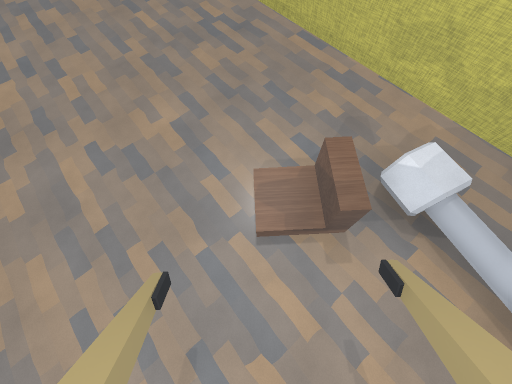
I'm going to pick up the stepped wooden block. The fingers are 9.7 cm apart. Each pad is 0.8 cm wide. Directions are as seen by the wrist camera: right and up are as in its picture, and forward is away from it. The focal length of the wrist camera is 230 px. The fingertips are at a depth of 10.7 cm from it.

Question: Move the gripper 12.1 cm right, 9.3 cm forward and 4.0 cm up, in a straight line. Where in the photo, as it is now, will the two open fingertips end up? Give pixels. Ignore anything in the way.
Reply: (349, 191) and (461, 185)

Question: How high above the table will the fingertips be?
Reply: 1.2 cm

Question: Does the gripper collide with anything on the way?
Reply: Yes.

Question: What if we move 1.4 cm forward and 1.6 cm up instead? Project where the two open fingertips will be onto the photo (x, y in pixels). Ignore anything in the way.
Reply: (180, 237) and (364, 226)

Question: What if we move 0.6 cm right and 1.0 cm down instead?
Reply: (184, 298) and (393, 287)
